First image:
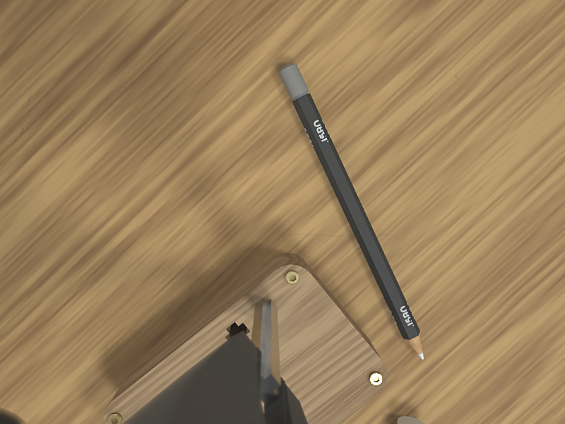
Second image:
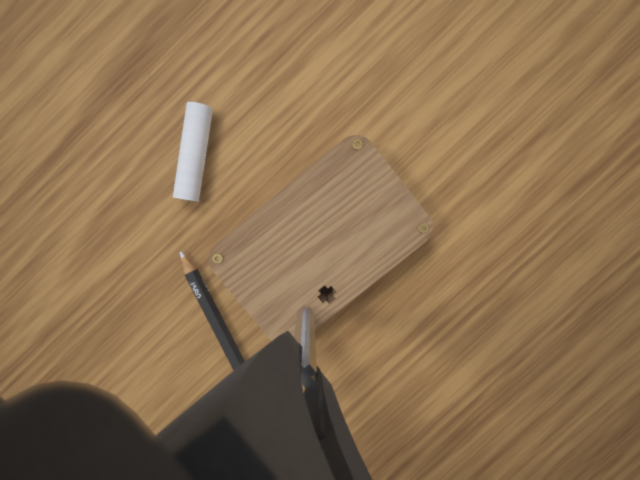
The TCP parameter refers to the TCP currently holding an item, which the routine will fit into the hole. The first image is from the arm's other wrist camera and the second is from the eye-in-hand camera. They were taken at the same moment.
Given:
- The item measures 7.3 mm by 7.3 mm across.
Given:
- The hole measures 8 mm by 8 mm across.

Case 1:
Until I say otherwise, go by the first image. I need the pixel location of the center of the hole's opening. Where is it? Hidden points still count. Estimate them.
x=237, y=334
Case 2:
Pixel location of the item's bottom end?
x=265, y=309
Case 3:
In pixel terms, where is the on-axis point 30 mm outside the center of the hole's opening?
x=231, y=371
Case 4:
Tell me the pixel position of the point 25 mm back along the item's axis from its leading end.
x=264, y=333
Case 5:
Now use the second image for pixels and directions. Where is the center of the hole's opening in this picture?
x=326, y=294
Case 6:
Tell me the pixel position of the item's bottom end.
x=305, y=314
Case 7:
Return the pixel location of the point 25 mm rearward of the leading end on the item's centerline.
x=304, y=332
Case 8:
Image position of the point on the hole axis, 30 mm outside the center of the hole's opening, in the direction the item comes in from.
x=329, y=312
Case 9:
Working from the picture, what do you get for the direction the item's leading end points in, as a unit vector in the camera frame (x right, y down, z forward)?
[-0.03, -0.08, 1.00]
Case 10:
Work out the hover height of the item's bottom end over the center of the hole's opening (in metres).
0.0002 m
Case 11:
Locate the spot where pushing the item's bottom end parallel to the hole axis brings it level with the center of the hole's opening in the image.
x=305, y=313
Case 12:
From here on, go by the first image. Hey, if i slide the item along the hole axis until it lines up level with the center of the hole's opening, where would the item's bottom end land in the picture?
x=265, y=308
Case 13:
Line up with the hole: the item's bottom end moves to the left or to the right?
left
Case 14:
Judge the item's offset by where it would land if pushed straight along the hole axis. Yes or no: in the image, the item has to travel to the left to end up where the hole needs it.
Yes
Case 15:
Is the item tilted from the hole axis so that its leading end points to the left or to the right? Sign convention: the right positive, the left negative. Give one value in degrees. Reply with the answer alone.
1
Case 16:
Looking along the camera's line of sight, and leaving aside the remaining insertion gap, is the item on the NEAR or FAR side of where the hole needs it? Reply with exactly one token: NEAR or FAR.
NEAR
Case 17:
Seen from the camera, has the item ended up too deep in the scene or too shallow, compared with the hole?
Too shallow
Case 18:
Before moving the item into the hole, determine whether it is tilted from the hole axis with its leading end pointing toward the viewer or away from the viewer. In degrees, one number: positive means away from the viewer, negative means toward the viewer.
1
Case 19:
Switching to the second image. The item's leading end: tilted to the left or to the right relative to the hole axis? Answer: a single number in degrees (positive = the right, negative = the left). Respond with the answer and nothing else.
-1
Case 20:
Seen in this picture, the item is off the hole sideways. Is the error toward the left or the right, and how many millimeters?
Toward the left, 9.6 mm
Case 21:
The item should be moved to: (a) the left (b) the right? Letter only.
b
